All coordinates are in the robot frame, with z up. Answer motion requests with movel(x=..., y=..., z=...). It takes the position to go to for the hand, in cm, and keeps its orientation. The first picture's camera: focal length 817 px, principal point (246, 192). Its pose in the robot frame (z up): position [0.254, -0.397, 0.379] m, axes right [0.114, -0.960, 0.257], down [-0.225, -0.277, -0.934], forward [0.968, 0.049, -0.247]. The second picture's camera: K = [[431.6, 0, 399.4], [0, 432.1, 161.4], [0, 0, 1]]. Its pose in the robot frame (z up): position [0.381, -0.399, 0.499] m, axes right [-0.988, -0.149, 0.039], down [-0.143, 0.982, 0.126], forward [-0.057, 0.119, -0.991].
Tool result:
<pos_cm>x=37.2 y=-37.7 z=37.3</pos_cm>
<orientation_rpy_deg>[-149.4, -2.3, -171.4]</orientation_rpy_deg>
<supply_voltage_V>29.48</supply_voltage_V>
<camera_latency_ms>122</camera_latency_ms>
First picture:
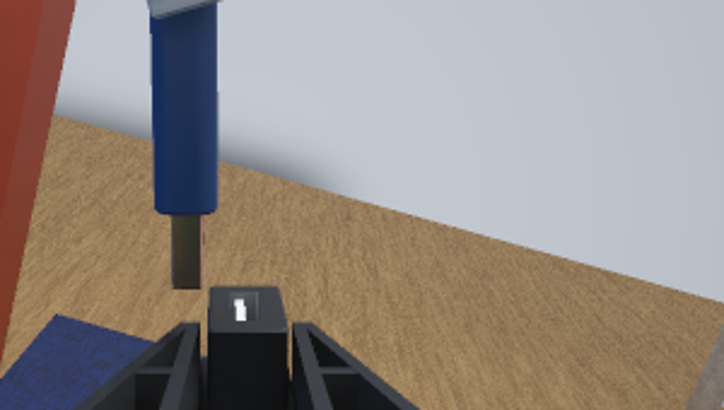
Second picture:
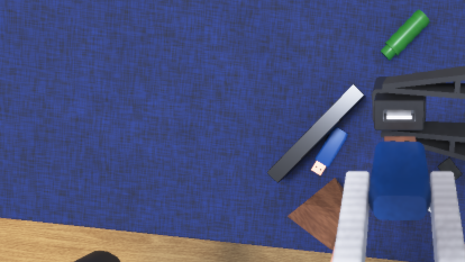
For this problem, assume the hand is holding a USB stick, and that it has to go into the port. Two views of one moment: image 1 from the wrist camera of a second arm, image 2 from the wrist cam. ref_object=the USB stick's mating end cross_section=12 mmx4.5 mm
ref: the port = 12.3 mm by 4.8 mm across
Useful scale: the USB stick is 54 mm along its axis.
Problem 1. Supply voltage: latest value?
29.48 V
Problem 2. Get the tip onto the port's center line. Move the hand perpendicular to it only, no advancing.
movel(x=37.4, y=-38.6, z=37.5)
